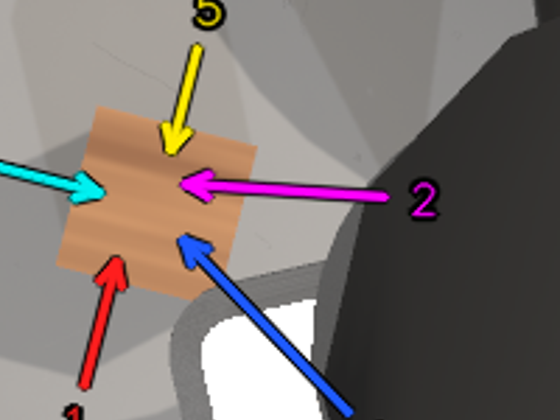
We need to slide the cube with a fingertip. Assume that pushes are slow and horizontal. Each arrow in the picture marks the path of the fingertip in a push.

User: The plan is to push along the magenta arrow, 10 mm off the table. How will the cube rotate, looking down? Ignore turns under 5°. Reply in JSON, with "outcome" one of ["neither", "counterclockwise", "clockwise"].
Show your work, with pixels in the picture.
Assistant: The push goes from (384, 197) to (186, 184).
In the picture, it goes mostly left.
The center of mass is at (160, 209).
The push's line passes above the center of mass.
Pushing left, above the center of mass, turns it counterclockwise.
Answer: {"outcome": "counterclockwise"}
